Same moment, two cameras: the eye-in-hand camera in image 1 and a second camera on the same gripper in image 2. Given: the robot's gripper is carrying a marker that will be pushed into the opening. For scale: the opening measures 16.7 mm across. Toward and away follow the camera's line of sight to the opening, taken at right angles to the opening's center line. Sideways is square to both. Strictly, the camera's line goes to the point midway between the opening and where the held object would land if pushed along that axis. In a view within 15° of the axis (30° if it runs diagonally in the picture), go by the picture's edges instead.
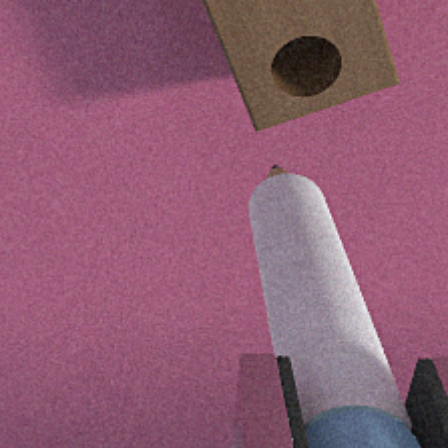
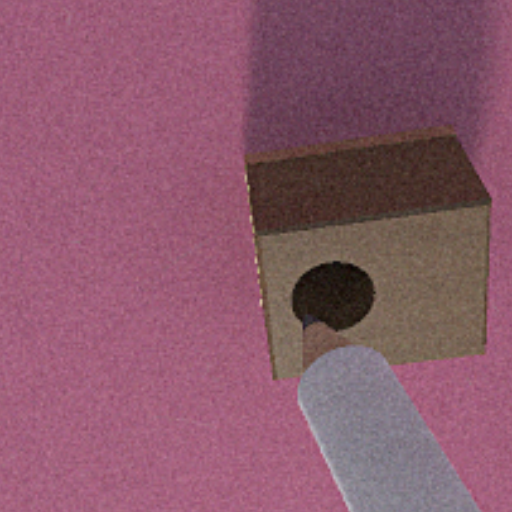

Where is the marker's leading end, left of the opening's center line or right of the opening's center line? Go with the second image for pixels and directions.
left

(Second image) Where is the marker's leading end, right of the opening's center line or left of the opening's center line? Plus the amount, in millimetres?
5 mm left

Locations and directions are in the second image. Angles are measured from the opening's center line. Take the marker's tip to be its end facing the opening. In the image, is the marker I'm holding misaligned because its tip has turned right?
No

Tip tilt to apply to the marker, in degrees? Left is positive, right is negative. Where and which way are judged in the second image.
-10°

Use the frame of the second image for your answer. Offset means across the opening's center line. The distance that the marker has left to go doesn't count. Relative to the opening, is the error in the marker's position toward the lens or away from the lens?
Toward the lens

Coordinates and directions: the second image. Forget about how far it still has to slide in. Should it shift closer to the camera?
No

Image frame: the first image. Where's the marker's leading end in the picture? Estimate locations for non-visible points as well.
x=275, y=168

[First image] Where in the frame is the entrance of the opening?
x=306, y=67

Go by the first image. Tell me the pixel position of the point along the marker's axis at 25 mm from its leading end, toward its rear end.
x=290, y=221

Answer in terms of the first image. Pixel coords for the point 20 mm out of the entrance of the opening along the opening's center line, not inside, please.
x=324, y=107

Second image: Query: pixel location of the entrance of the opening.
x=332, y=297

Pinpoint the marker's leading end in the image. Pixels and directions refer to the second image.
x=307, y=318

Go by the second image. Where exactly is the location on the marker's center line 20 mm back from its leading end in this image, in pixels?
x=345, y=388

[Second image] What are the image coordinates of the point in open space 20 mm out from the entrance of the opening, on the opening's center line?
x=347, y=357

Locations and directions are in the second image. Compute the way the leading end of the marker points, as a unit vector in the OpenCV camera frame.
[-0.18, -0.55, 0.81]

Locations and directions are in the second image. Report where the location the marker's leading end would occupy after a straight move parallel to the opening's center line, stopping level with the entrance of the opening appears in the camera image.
x=291, y=240

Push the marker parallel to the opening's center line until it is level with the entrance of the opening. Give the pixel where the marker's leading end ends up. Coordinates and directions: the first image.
x=258, y=109

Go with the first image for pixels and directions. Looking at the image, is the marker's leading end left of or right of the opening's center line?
left
